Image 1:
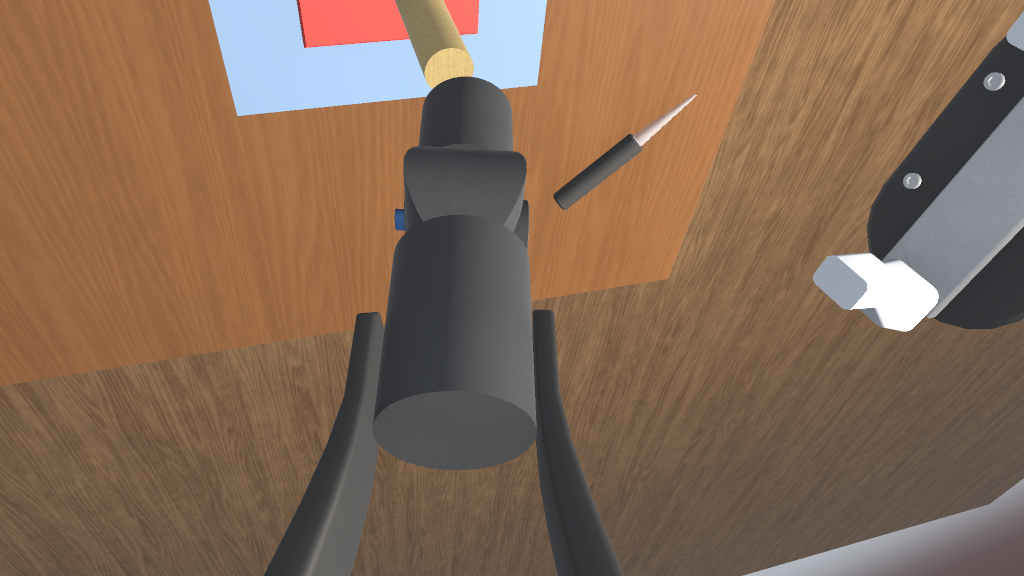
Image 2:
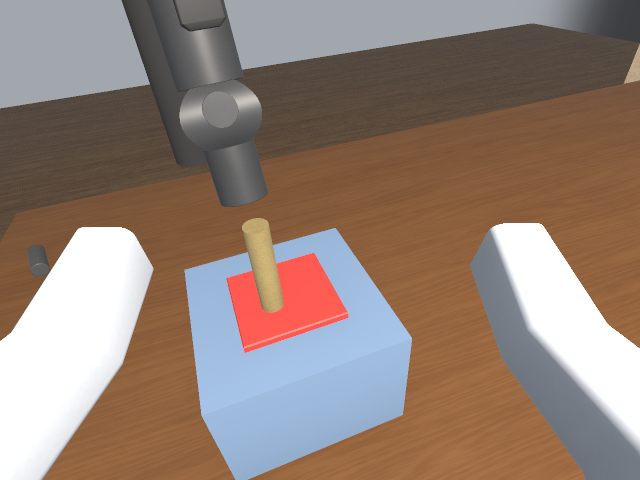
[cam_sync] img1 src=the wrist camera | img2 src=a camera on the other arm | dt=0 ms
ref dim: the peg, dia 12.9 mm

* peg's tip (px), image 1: (449, 71)
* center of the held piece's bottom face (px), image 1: (467, 114)
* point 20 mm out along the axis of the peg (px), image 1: (468, 116)
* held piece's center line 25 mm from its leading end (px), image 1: (464, 184)
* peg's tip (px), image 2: (255, 225)
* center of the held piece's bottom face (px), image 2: (244, 198)
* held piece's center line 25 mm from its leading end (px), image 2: (228, 142)
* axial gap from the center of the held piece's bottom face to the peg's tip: 16 mm
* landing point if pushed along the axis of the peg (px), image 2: (251, 227)
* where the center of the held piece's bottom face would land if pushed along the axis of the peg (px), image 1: (451, 78)

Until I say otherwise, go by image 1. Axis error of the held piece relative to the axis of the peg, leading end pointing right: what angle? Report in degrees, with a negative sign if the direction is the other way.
15

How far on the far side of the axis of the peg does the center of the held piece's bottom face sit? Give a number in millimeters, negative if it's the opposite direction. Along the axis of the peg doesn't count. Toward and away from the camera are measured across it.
2

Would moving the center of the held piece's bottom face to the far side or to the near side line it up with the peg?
near side

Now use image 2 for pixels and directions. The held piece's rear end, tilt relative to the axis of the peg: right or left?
left

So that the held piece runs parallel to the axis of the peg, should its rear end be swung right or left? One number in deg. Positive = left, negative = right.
-4
